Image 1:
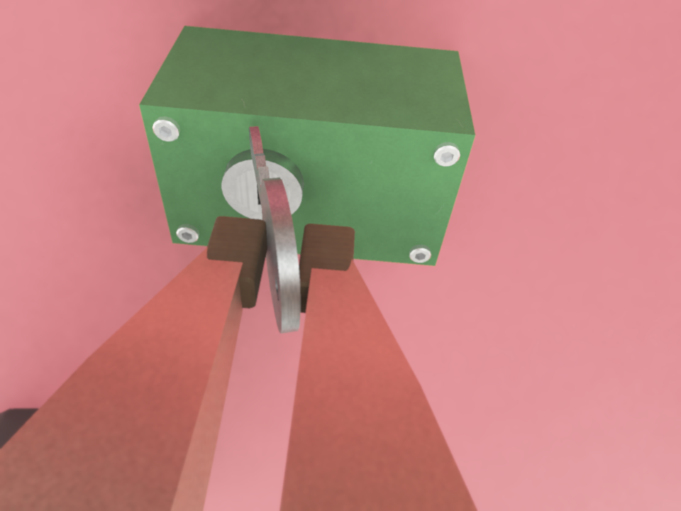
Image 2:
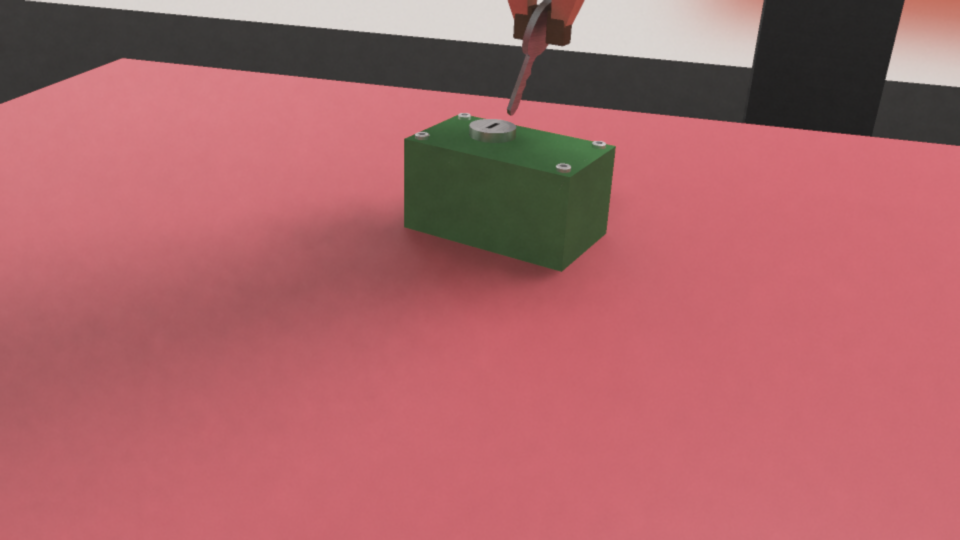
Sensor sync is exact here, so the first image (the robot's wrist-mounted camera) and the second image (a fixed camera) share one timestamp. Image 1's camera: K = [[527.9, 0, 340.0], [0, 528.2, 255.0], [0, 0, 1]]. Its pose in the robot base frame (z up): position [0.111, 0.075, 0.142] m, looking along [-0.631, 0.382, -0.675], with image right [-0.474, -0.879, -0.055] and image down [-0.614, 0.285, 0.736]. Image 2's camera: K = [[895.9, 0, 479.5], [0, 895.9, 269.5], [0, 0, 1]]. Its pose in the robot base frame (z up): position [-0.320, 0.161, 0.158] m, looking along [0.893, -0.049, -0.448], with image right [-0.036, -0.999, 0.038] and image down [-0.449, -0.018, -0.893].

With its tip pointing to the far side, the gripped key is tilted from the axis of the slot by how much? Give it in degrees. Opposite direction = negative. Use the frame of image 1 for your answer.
8
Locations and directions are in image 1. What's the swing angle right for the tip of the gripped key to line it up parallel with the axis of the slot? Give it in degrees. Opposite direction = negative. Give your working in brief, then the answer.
Tip at x=253, y=132
50 mm back along its center line: x=288, y=297
If it were straight, that would be at x=200, y=315
The difference has a component of 79.0 px right
At about 6.42 px/mm, that's 79.0 / 6.42 = 12.3 mm
Its tail end leans asin(12.3 / 50) = 14° that way, so its tip points left
Answer: 14
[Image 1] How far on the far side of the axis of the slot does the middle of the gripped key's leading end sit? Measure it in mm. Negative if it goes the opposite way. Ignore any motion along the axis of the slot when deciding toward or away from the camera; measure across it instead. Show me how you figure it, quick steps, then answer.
Image 1: tip at x=253, y=132, slot at x=262, y=192
Image 2: tip at x=510, y=114, slot at x=492, y=125
Let g be the gap along the axis, d the offset away from image 1's camera, and s the offset to the right in image 1
s ≈ -5.4 mm
In image 1 it looks -12.3 mm out along the axis: 0.67 g + 0.74 d + 0.02 s = -12.3
In image 2 it looks 5.3 mm out along the axis: 0.95 g - 0.22 d - 0.2 s = 5.3
Solving: g = 0.5 mm, d = -16.9 mm
Answer: -16.9
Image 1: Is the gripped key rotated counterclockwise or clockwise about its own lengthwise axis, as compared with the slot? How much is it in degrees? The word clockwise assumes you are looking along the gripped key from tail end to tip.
0°
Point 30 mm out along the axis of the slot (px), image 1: x=239, y=285
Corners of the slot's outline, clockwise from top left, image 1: x=256, y=178, x=266, y=179, x=267, y=205, x=258, y=204
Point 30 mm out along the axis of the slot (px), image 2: x=496, y=55
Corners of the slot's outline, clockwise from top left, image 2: x=485, y=127, x=495, y=122, x=500, y=123, x=490, y=128
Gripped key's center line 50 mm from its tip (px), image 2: x=550, y=5
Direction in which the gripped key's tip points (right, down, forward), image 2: [-0.31, 0.82, 0.49]
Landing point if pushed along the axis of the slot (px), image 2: x=510, y=115
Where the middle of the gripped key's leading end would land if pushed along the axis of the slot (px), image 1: x=253, y=131
